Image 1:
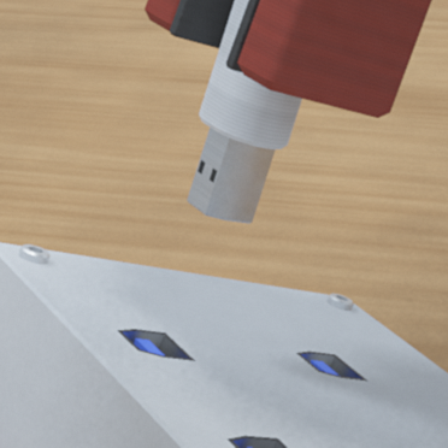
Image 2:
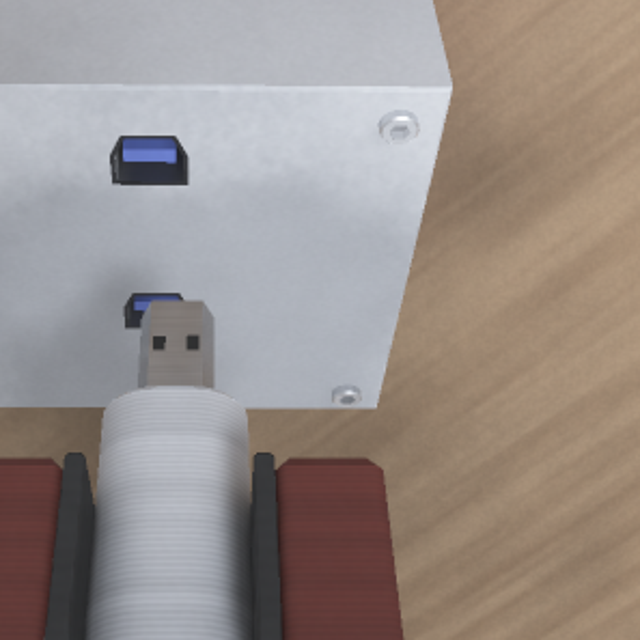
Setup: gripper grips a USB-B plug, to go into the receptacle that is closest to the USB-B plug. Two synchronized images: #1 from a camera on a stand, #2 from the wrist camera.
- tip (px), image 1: (216, 211)
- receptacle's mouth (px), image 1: (154, 343)
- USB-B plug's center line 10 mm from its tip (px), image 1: (237, 146)
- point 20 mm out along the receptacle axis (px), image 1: (202, 211)
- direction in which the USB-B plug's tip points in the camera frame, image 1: [-0.31, 0.95, 0.08]
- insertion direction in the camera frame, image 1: [-0.35, 0.94, 0.05]
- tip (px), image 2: (178, 319)
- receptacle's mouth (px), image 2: (149, 160)
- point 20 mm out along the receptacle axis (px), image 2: (140, 298)
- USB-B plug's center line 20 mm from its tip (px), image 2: (173, 488)
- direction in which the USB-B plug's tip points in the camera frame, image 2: [0.00, -0.68, 0.74]
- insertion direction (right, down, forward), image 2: [0.00, -0.71, 0.70]
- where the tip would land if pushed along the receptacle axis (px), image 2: (182, 188)
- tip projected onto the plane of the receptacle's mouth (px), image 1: (171, 335)
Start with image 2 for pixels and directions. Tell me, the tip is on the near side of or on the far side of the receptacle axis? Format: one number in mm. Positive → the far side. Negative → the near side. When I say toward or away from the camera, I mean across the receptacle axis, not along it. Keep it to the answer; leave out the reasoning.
4.8
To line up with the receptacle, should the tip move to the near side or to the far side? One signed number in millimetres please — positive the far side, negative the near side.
-4.8
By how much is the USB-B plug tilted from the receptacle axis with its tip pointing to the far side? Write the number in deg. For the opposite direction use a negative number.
3
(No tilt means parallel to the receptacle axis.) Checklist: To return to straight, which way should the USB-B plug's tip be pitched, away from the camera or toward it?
The tip should be pitched 3° toward the camera.
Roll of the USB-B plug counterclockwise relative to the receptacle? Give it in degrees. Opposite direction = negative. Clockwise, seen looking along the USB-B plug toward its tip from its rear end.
1
